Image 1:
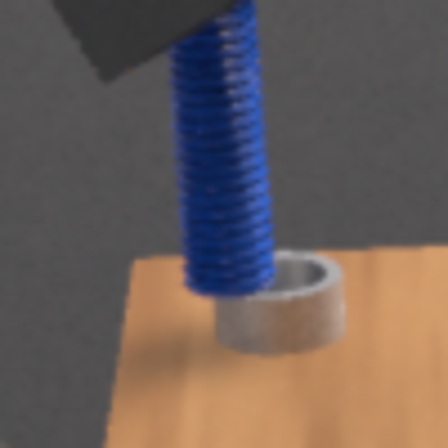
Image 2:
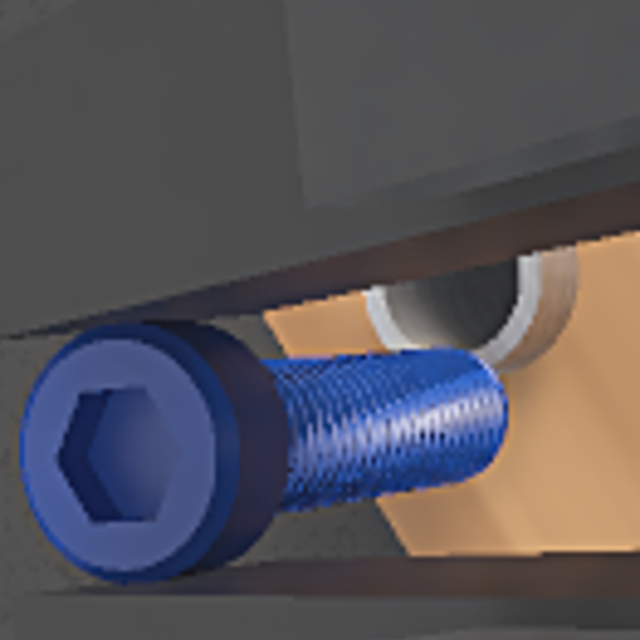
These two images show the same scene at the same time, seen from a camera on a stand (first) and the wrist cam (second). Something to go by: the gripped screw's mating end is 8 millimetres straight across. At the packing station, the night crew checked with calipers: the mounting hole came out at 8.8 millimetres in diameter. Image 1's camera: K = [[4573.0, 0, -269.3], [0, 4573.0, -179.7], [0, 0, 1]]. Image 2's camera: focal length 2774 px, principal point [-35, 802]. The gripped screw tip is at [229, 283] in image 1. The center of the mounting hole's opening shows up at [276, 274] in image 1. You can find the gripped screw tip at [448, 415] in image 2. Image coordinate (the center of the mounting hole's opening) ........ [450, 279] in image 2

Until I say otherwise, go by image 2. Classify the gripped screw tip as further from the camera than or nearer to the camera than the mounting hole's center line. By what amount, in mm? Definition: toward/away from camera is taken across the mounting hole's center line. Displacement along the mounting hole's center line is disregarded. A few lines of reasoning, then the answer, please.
Image 2: tip at [448, 415], mounting hole at [450, 279]
Image 1: tip at [229, 283], mounting hole at [276, 274]
Let g be the gap along the axis, d the offset away from image 2's camera, and s the offset downward in image 2
s ≈ 7.7 mm
In image 2 it looks 0.1 mm out along the axis: 0.43 g + 0.9 d - 0.05 s = 0.1
In image 1 it looks -0.5 mm out along the axis: 0.94 g + 0.2 d - 0.29 s = -0.5
Solving: g = 1.9 mm, d = -0.4 mm
Final answer: Nearer, 0.4 mm
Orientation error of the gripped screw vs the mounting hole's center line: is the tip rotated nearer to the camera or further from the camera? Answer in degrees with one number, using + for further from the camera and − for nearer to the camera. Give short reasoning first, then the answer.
If it were straight, the gripped screw would be seen about 26° from end-on
It's seen about 26° from end-on
Its tail end leans 26 - 26 = 0°
Final answer: 0
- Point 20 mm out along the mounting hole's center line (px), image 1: [261, 53]
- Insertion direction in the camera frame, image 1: [0.09, 0.96, 0.25]
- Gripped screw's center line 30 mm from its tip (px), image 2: [177, 448]
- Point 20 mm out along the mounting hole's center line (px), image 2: [281, 284]
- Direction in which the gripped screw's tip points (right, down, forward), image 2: [0.58, -0.16, 0.80]
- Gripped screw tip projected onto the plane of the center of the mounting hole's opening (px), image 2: [463, 414]
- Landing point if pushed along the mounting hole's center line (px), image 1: [230, 304]
